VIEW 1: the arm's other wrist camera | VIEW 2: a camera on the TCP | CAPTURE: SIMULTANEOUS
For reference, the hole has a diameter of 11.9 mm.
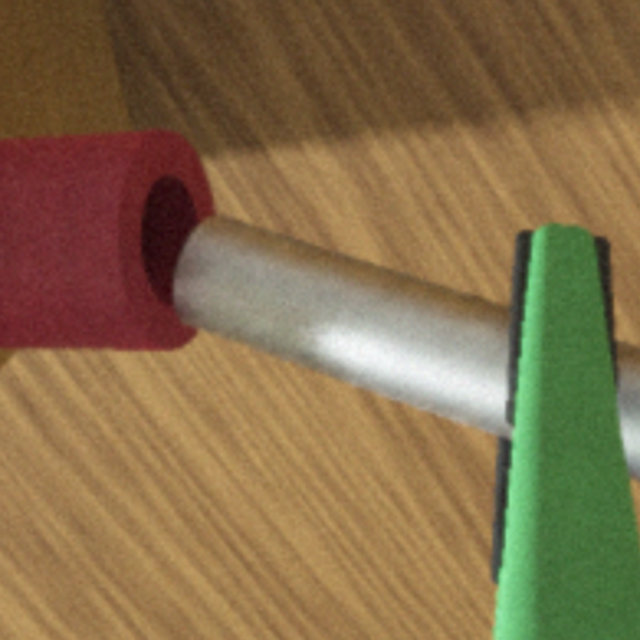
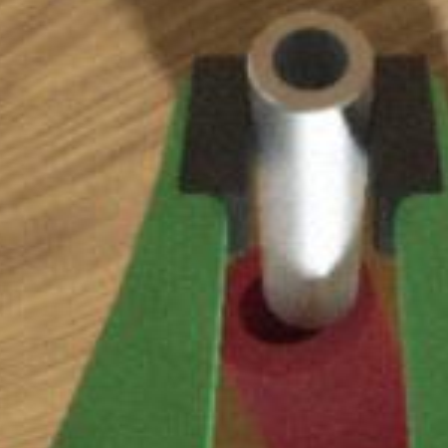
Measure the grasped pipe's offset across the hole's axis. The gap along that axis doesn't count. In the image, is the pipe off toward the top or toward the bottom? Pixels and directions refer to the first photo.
Bottom

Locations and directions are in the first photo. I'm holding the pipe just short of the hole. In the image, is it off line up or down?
down
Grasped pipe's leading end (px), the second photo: [310, 285]
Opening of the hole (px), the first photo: [171, 240]
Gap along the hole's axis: 2.8 mm
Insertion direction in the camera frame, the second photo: [0.23, 0.78, 0.58]
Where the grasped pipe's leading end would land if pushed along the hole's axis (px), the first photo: [179, 270]
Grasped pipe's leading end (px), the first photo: [206, 270]

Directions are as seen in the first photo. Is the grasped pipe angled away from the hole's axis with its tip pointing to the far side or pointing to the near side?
Far side
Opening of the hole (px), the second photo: [288, 303]
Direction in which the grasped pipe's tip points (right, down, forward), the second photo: [0.00, 0.65, 0.76]
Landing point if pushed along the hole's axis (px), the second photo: [316, 299]
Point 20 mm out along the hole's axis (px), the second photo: [242, 191]
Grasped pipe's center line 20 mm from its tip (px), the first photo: [400, 336]
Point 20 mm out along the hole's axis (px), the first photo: [378, 234]

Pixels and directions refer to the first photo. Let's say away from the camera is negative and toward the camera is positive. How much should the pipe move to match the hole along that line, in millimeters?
+1.6 mm

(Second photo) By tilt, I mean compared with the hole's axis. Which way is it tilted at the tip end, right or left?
left

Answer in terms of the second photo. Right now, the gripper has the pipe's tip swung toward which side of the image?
Left
